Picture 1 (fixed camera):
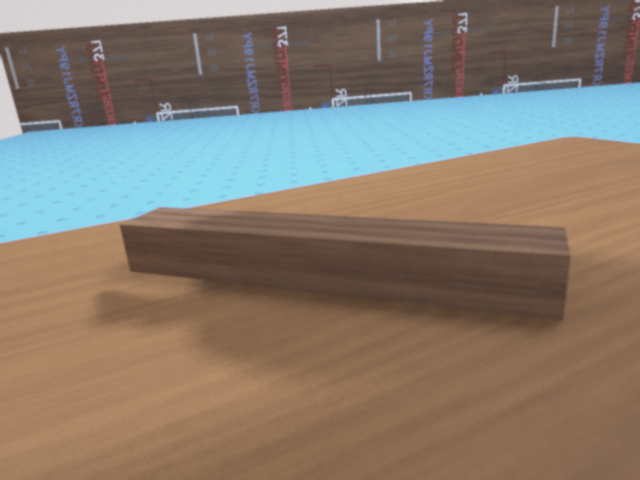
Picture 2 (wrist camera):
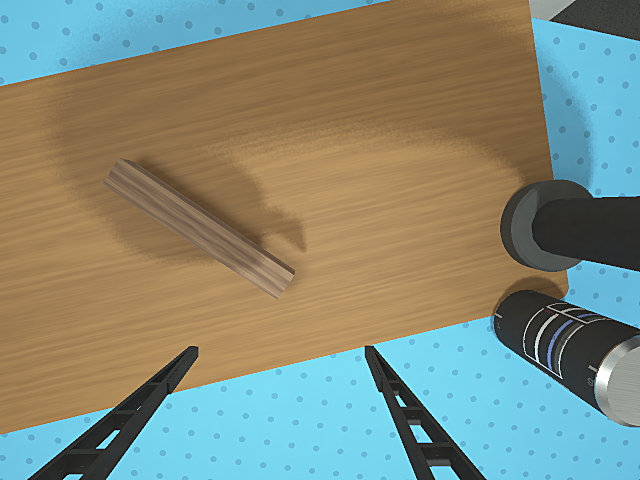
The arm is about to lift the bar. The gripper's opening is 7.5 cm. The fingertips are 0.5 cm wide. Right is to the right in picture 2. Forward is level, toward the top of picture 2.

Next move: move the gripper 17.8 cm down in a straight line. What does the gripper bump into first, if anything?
The bar
